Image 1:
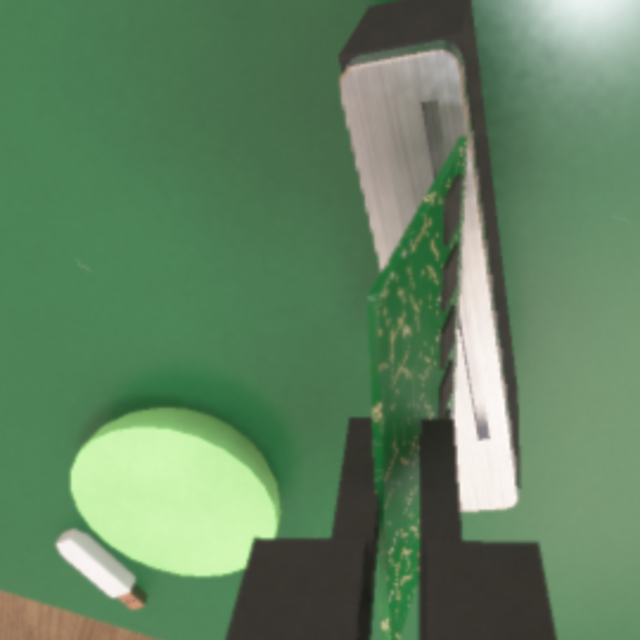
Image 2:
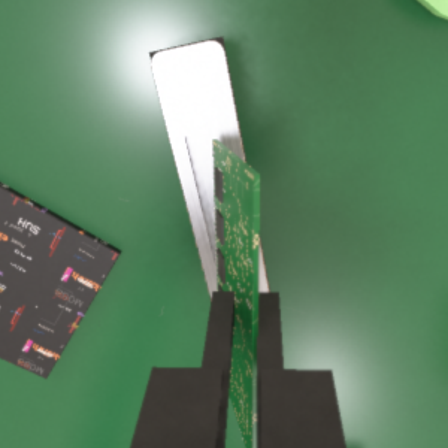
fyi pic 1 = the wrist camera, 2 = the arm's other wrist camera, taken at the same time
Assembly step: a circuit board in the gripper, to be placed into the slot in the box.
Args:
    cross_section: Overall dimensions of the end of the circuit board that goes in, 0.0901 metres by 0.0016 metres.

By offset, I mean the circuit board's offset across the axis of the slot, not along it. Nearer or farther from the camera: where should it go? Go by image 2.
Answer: farther

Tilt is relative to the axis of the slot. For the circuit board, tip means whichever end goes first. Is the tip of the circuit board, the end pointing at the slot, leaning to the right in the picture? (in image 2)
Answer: No

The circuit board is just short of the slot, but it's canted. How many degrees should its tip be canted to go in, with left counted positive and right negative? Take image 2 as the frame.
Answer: -9°

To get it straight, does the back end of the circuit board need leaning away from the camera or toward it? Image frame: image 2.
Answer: Away from the camera

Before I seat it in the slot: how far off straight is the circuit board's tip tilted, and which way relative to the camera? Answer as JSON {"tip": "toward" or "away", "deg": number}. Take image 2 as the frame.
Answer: {"tip": "away", "deg": 2}

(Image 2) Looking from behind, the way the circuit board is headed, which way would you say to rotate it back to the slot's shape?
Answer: Counterclockwise.

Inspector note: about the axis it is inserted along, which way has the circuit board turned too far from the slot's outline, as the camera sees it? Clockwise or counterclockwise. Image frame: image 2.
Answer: clockwise
